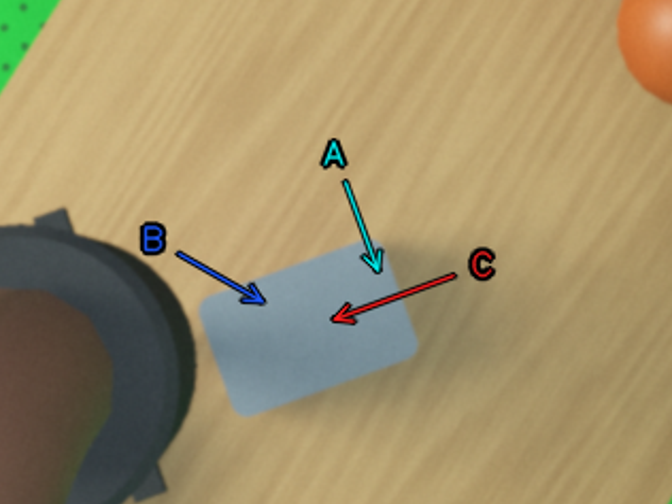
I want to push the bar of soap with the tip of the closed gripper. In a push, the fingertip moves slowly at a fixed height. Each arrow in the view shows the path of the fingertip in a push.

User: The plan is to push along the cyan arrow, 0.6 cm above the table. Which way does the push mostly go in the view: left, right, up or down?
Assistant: down

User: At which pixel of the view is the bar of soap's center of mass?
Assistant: [307, 326]

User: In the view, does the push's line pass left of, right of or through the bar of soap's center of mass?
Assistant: Right of it

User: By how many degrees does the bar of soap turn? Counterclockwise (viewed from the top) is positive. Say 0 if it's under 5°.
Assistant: -17
